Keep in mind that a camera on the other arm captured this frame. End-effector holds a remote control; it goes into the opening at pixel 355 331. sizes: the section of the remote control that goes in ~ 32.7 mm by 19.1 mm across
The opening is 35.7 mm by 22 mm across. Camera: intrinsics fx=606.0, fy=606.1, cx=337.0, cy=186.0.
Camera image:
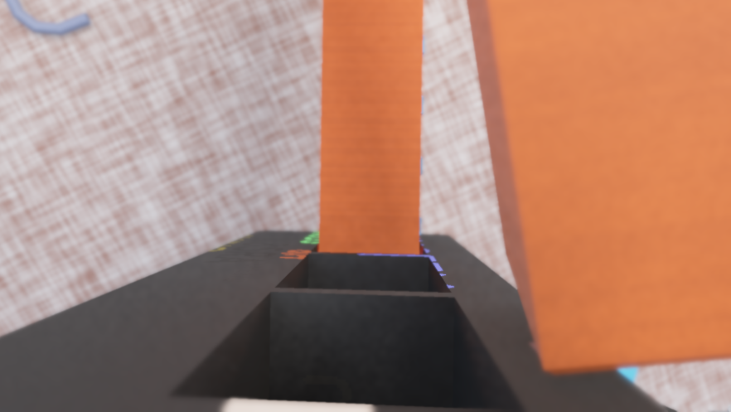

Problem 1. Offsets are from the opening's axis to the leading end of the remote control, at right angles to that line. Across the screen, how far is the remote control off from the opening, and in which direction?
24 mm to the right

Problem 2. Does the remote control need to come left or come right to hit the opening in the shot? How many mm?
Left, 24 mm

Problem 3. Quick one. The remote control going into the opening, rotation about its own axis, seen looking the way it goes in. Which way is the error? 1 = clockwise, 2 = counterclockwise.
1

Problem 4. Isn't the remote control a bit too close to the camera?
No

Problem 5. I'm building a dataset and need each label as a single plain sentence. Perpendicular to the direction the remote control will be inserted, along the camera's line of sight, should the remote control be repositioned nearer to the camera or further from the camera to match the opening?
It should be repositioned nearer to the camera.

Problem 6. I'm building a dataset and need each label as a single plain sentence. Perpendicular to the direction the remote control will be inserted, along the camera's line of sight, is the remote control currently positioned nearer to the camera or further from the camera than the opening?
It is positioned further from the camera.

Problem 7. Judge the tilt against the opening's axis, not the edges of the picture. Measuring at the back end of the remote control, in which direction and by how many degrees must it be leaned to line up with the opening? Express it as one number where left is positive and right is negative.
-9.5°

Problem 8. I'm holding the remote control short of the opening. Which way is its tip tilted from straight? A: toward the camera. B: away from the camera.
B

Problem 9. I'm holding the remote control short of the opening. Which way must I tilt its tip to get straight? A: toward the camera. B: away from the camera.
A
